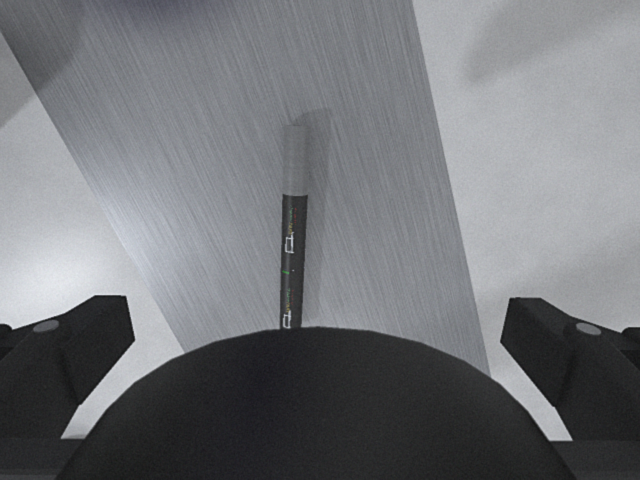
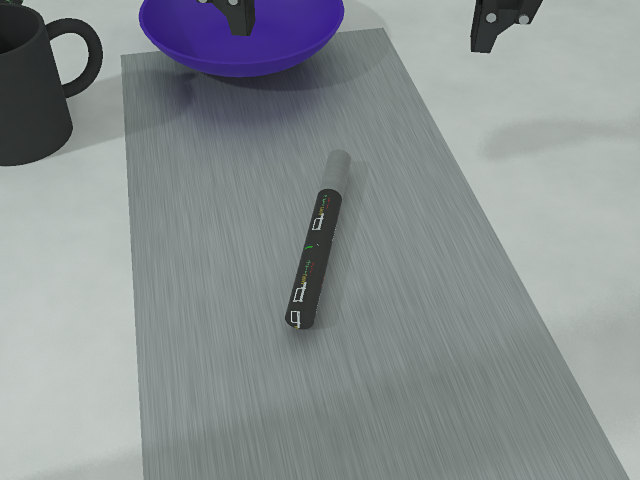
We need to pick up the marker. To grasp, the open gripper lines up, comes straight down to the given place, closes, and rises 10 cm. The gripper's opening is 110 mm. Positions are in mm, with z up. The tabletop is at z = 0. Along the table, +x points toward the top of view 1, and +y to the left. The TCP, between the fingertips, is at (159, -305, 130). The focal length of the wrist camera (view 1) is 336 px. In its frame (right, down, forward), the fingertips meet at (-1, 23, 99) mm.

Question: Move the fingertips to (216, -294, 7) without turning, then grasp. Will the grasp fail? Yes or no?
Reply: No

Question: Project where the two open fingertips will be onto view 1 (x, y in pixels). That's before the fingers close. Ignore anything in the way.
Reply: (205, 118) and (393, 119)

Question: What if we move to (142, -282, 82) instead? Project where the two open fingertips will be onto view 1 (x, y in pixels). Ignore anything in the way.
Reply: (144, 292) and (389, 293)

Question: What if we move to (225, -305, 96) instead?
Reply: (149, 84) and (486, 87)

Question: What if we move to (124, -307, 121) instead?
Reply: (168, 387) and (475, 388)

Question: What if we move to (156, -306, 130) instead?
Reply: (135, 328) and (503, 330)
